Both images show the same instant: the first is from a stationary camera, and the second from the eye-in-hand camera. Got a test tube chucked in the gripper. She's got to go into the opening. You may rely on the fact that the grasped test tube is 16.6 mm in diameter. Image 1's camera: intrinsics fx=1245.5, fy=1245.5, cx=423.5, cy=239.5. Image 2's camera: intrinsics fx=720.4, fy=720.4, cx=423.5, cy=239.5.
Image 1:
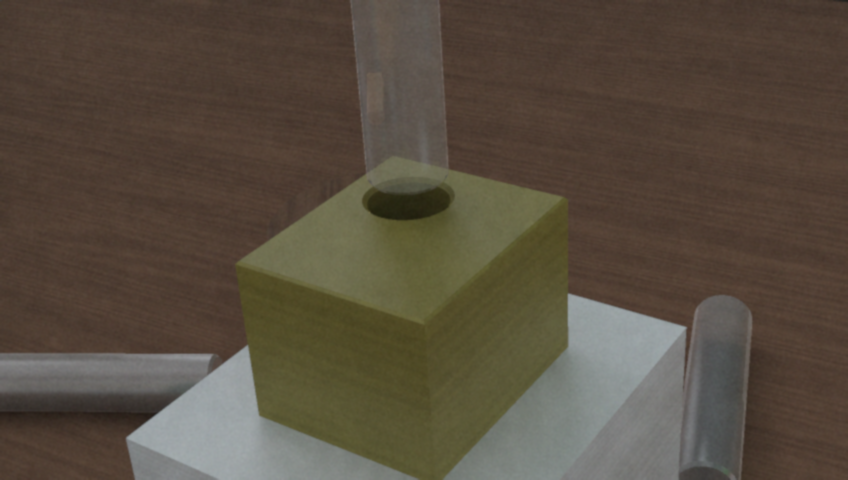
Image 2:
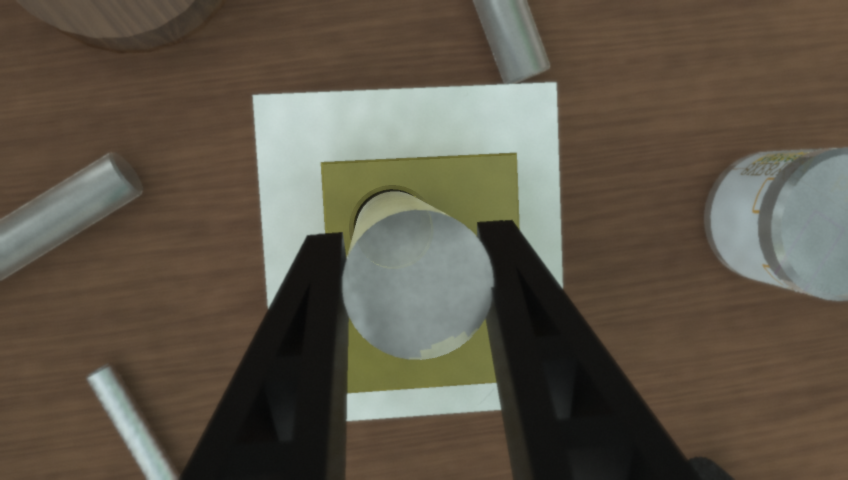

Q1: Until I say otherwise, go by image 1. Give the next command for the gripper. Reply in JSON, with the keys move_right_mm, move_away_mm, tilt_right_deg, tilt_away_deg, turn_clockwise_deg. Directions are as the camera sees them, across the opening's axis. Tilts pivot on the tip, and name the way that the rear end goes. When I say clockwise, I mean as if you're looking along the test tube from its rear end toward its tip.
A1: {"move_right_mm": -0.2, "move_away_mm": 0.2, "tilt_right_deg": 0, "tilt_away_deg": 0, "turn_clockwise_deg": 0}
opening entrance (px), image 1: (408, 197)
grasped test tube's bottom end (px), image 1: (408, 177)
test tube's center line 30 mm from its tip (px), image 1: (397, 37)
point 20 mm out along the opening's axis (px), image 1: (401, 107)
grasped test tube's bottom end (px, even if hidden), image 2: (394, 229)
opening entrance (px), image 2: (392, 228)
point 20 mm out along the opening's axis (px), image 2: (395, 236)
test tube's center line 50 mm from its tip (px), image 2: (406, 257)
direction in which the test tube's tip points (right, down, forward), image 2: [-0.07, -0.09, 0.99]
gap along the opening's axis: 4.6 mm
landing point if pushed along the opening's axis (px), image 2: (393, 228)
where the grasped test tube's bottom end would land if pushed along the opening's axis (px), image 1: (409, 198)
